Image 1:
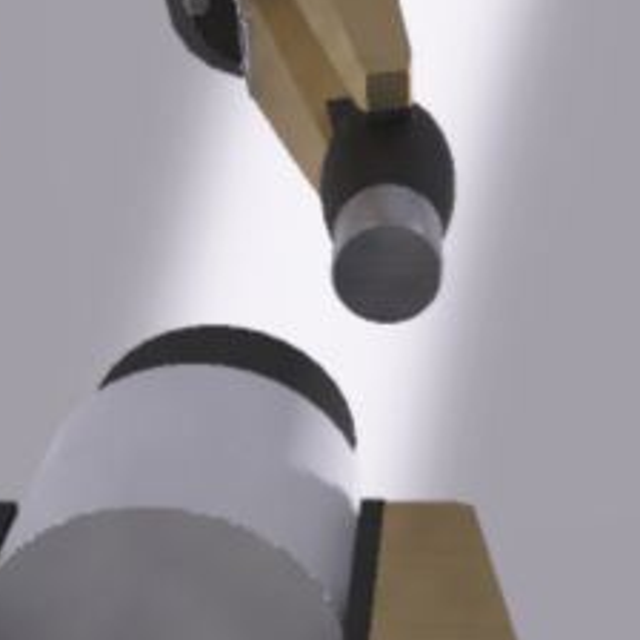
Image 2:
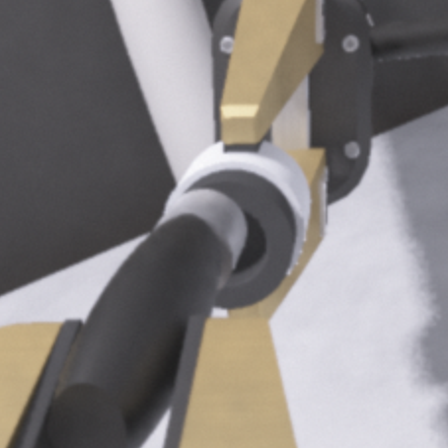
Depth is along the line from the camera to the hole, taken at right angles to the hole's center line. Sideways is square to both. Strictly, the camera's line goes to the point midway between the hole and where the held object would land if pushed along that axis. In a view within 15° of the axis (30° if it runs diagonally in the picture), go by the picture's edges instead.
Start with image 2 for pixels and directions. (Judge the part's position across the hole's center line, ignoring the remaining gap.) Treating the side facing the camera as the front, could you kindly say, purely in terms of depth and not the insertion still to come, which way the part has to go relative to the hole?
Toward the back
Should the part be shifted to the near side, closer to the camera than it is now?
No
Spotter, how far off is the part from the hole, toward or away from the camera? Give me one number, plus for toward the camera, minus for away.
+12.2 mm
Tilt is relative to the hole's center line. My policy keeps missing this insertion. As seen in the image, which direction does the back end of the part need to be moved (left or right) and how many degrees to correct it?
Right, 2 degrees
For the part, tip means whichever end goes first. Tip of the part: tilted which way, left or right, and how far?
2° to the right
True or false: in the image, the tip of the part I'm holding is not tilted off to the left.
True
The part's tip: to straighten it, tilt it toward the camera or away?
Away, by 5°.
